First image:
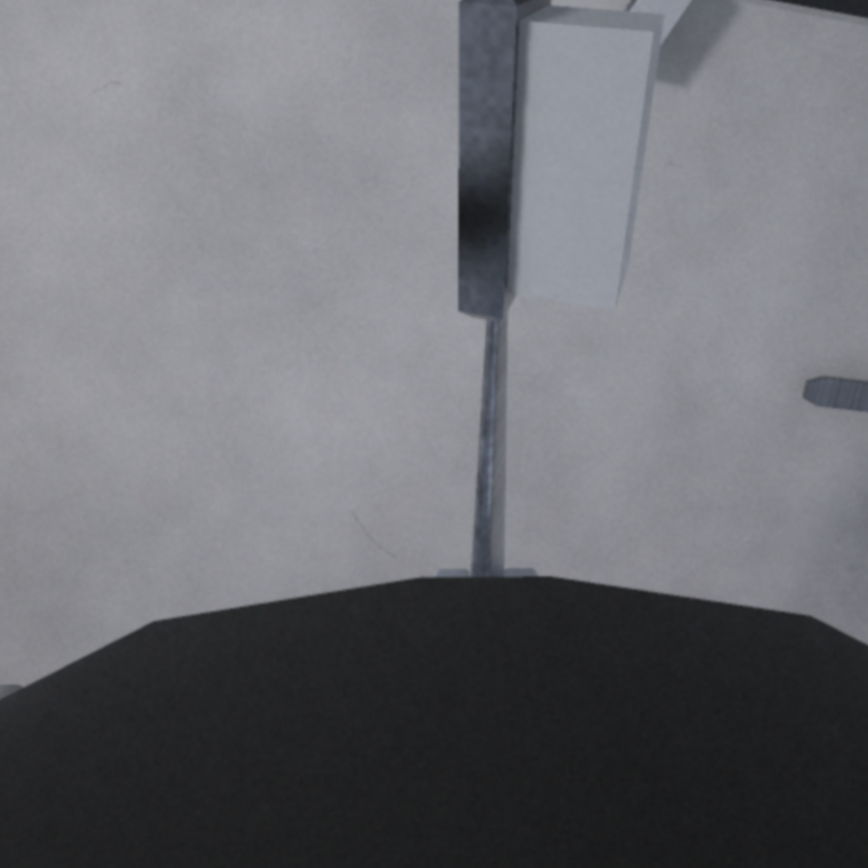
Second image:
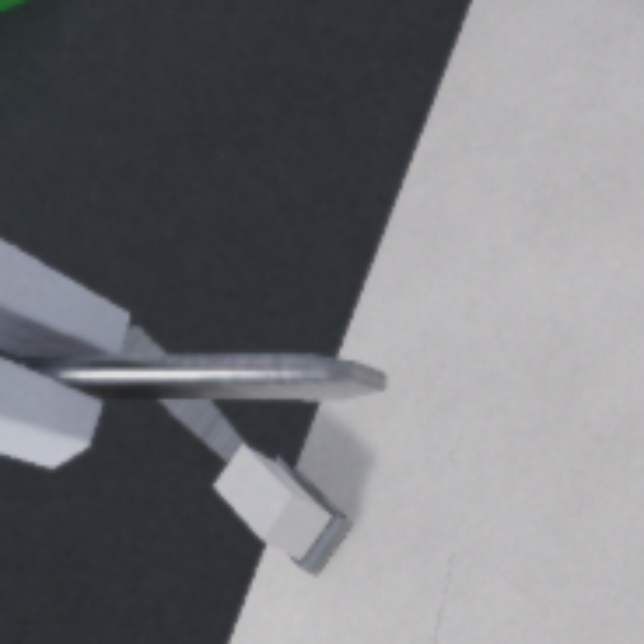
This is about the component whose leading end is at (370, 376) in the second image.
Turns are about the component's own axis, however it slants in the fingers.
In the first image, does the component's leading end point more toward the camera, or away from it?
away
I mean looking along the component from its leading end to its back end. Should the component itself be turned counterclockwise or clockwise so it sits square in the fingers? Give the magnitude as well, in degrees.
17° clockwise
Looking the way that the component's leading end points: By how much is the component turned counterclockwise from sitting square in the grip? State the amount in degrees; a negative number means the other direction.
-17
